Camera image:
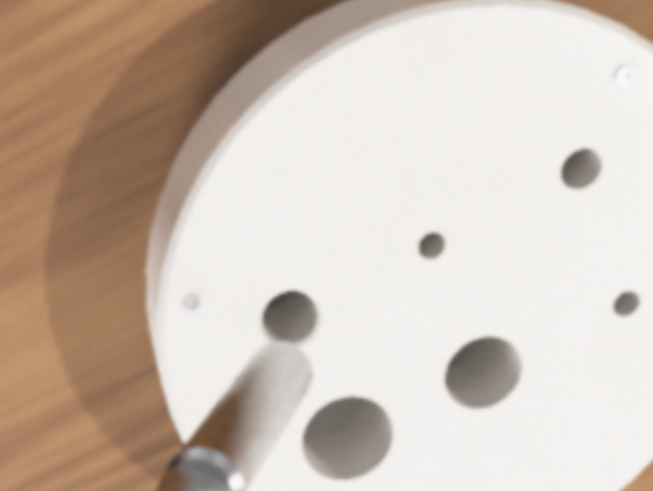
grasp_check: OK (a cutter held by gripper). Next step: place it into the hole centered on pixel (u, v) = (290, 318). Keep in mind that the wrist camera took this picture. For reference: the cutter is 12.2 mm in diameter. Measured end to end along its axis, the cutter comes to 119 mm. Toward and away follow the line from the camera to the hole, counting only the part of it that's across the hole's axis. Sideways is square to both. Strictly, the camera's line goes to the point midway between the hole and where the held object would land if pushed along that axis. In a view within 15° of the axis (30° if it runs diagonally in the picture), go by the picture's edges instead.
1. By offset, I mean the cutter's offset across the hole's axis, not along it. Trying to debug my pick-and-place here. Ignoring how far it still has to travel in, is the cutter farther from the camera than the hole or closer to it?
Closer
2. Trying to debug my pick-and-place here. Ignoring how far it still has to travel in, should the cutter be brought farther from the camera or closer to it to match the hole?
Farther
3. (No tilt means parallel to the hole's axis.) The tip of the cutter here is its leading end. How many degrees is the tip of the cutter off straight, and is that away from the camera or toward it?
12°, away from the camera
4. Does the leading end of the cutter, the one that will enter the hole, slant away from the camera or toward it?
away
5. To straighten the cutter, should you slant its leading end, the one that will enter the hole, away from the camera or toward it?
toward
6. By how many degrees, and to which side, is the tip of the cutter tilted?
19° to the right
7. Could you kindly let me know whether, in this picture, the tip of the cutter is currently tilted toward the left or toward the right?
The tip is tilted toward the right.
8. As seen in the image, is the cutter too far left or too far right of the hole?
Too far left
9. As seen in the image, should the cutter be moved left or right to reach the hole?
Right
